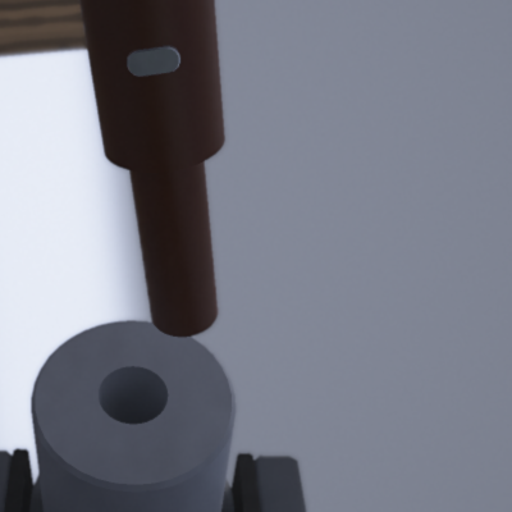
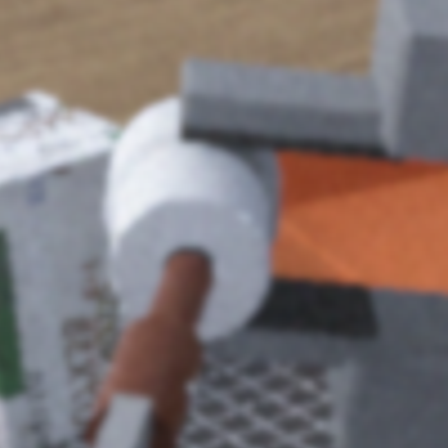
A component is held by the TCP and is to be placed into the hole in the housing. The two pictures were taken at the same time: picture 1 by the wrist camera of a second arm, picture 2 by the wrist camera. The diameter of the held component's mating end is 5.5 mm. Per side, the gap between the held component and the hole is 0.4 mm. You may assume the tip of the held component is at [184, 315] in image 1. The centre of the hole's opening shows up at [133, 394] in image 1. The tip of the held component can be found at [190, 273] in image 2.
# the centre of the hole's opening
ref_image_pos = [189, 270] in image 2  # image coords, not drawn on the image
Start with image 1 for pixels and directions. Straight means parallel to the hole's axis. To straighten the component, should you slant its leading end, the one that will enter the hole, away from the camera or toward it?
away
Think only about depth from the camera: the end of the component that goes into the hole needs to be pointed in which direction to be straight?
Away from the camera
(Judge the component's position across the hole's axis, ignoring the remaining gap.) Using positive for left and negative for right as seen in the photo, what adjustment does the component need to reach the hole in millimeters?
+4 mm
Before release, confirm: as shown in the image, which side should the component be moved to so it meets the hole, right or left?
Left
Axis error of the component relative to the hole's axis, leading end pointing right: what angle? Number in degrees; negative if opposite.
+8.1
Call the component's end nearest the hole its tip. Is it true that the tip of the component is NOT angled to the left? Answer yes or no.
yes
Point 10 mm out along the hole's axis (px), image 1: [133, 317]
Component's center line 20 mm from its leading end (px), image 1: [157, 86]
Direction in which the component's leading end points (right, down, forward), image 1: [0.14, 0.86, 0.49]
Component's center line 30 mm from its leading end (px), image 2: [134, 429]
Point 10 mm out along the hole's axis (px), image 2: [187, 306]
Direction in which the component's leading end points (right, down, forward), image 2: [0.14, -0.54, 0.83]
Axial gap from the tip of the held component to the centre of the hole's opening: 10 mm
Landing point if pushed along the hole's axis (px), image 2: [192, 237]
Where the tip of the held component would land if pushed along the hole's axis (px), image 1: [178, 394]
